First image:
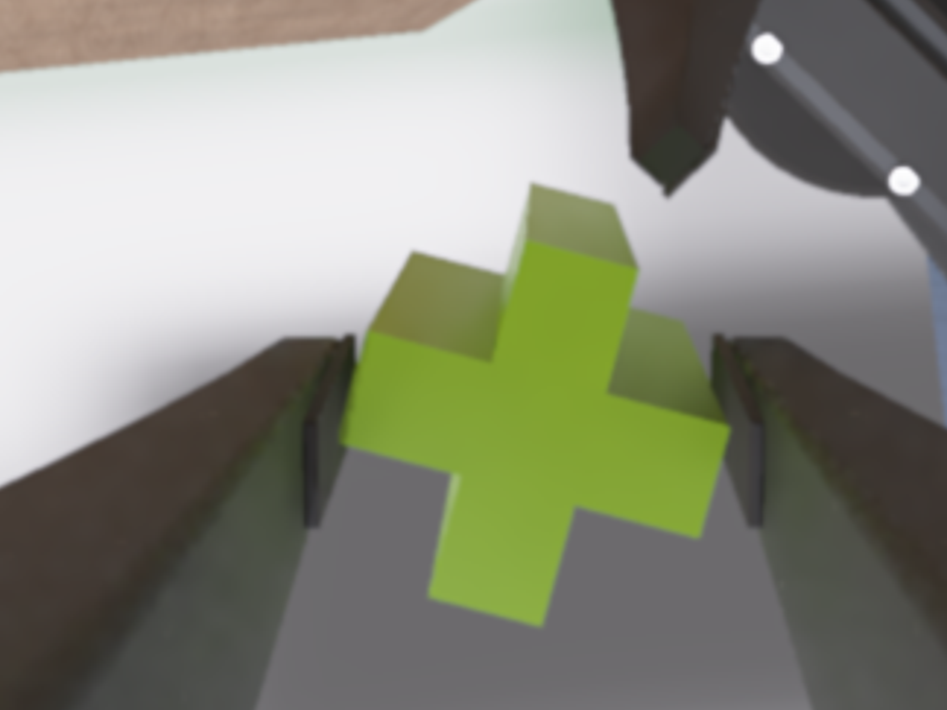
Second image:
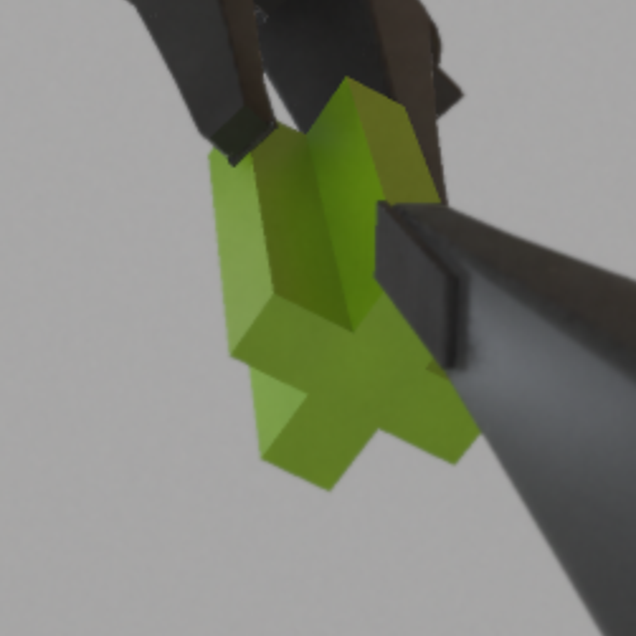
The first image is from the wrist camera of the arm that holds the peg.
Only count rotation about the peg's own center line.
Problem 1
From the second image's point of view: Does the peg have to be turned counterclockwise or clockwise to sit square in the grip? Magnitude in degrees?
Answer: 15.0° clockwise
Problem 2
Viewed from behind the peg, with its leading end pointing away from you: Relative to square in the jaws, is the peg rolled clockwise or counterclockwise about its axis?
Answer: clockwise
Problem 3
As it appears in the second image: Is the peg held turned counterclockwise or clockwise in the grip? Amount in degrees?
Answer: 15.0° counterclockwise
